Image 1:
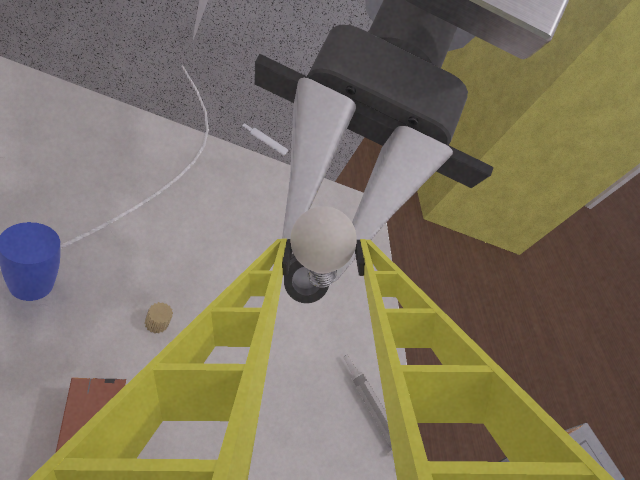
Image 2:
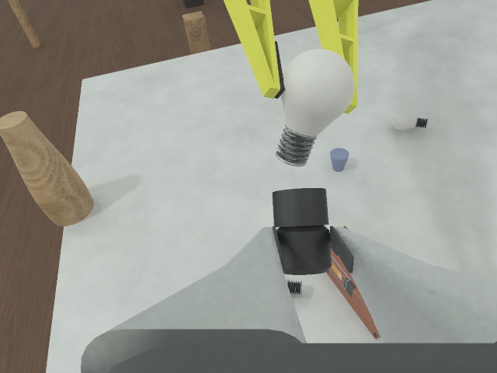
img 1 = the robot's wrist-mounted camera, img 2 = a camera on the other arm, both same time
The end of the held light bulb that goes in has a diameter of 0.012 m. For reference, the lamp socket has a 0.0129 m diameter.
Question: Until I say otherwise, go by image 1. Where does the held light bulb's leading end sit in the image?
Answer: [321, 275]
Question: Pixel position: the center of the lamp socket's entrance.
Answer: [306, 281]
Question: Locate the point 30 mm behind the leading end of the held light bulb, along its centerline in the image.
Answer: [323, 233]
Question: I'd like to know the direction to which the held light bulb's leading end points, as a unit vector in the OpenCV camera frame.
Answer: [-0.02, 0.55, 0.83]
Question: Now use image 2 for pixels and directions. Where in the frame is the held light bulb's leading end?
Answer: [290, 158]
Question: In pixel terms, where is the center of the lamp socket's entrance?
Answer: [298, 191]
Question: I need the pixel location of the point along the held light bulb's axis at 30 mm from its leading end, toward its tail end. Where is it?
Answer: [320, 76]
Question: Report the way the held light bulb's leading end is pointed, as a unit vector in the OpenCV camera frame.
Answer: [-0.26, 0.83, 0.48]
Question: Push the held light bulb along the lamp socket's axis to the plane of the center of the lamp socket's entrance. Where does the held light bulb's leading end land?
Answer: [292, 189]
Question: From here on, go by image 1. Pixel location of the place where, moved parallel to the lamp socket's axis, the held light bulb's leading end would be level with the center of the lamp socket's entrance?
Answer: [320, 270]
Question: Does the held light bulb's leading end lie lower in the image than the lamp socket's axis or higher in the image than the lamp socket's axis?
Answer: Higher
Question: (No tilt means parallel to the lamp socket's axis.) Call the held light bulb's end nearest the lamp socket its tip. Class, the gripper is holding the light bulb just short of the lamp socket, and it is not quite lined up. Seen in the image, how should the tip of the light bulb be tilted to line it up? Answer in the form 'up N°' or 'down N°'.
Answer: up 40.6°
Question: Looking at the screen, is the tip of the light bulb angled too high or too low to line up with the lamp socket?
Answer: Too low
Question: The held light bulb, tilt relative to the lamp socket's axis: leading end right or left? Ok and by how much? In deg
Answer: Right, 1.7°
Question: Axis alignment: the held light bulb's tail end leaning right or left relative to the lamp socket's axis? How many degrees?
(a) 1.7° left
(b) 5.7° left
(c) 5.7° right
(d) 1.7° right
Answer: a
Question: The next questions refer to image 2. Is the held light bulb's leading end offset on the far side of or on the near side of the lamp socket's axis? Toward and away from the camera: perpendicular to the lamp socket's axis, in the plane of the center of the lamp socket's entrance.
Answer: Near side
